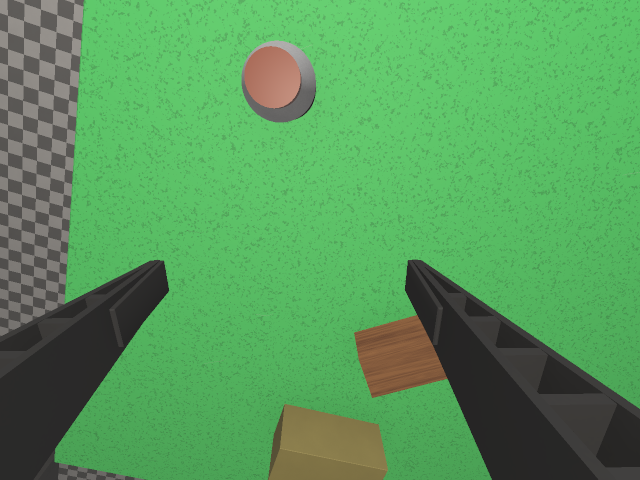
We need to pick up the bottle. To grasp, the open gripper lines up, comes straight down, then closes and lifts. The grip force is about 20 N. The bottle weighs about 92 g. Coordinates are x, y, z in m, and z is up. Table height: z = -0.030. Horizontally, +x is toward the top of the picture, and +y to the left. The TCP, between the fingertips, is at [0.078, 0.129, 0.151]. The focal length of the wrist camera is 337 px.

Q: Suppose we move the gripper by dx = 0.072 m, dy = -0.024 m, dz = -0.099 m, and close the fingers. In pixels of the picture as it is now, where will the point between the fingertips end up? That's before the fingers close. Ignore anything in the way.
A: [339, 79]

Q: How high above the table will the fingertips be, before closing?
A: 0.082 m

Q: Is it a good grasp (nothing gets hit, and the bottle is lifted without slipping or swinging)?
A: No.
